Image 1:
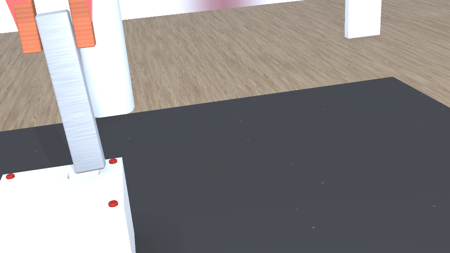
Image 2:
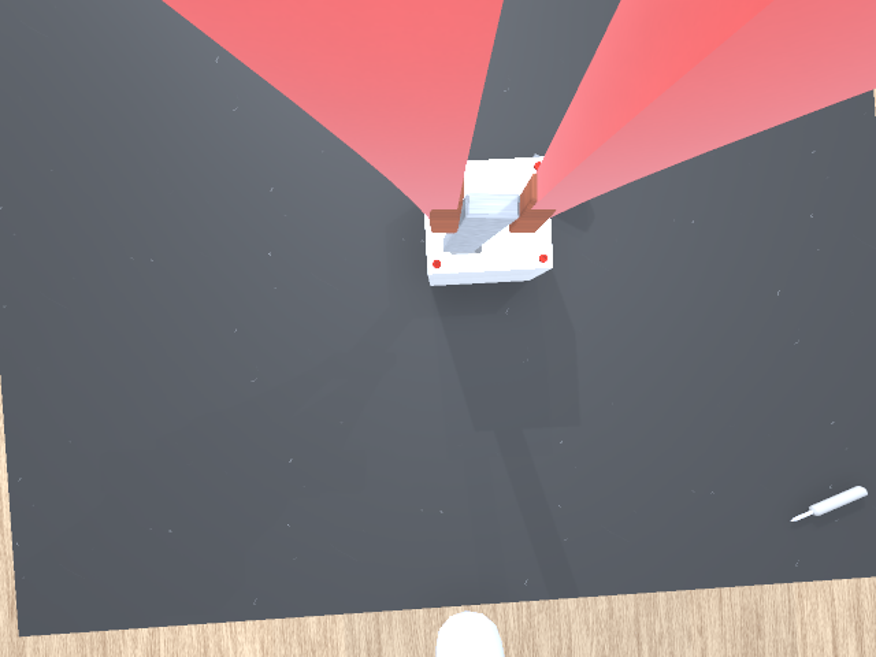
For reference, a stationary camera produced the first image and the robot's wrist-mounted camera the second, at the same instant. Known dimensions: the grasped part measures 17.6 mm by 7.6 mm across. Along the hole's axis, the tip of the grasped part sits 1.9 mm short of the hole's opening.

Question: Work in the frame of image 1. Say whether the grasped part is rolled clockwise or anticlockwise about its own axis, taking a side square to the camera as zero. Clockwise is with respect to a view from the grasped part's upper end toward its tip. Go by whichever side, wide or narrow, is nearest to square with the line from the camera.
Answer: Clockwise

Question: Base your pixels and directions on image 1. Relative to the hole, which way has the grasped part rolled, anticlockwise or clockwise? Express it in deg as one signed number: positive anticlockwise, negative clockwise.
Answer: -3

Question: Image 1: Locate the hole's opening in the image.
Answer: (84, 173)

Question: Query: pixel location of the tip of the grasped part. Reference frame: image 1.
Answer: (91, 169)

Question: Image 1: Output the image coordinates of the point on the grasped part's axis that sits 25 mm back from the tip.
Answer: (81, 130)

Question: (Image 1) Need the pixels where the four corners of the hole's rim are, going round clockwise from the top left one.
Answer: (68, 172), (100, 167), (99, 174), (67, 179)

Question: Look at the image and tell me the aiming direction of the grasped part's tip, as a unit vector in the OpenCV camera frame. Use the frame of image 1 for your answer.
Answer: [0.15, 0.94, 0.31]

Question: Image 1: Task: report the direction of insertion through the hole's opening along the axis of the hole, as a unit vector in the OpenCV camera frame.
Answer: [0.07, 0.92, 0.38]

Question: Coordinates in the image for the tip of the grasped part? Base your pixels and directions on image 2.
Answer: (458, 245)

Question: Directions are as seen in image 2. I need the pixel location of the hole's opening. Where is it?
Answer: (465, 245)

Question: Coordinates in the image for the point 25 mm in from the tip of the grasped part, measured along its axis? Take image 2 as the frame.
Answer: (464, 238)

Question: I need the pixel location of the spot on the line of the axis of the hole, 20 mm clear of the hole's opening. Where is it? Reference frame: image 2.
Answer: (468, 237)

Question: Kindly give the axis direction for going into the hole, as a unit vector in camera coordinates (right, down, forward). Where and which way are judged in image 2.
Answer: [0.00, 0.00, 1.00]

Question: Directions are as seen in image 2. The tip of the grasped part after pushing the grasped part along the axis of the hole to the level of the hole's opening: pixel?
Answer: (457, 246)

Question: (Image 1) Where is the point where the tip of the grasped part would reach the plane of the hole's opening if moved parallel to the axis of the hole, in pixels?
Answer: (91, 172)

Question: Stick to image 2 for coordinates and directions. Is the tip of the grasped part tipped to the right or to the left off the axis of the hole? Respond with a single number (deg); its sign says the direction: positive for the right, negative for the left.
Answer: -4

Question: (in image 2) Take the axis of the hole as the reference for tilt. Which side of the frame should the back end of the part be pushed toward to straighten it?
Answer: Left
